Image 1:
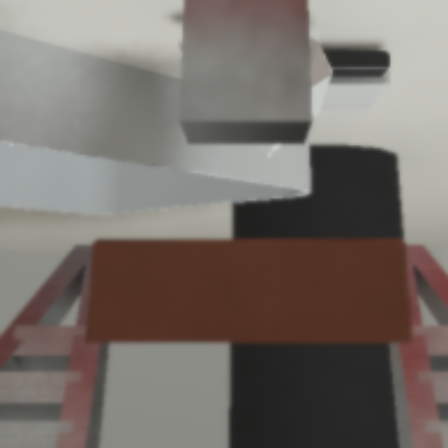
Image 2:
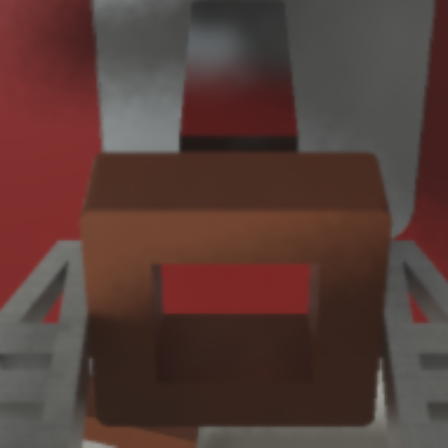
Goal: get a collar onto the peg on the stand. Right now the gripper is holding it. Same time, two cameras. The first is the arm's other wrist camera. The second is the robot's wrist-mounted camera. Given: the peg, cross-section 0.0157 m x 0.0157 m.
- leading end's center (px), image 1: (249, 247)
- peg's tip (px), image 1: (246, 133)
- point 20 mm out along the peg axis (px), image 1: (245, 310)
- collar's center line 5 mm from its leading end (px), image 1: (249, 294)
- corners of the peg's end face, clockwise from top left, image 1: (179, 121), (312, 121), (304, 144), (188, 144)
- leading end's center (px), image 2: (235, 258)
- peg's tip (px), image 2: (238, 183)
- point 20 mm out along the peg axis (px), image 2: (239, 308)
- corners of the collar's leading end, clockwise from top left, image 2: (92, 149), (379, 149), (362, 355), (108, 355)
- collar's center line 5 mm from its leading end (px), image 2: (235, 293)
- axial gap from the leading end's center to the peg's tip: 13 mm
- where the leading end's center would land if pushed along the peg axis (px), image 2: (235, 181)
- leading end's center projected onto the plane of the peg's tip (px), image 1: (249, 134)

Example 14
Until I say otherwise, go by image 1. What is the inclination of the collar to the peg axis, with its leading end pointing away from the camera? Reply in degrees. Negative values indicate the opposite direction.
0

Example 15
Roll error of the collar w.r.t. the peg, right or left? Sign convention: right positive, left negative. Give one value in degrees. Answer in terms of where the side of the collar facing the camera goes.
0

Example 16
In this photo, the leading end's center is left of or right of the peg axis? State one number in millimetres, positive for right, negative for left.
0

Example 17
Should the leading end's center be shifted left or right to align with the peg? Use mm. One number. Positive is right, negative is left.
0

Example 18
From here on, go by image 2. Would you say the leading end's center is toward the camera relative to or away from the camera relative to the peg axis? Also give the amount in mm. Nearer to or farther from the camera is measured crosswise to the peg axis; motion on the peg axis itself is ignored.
0 mm
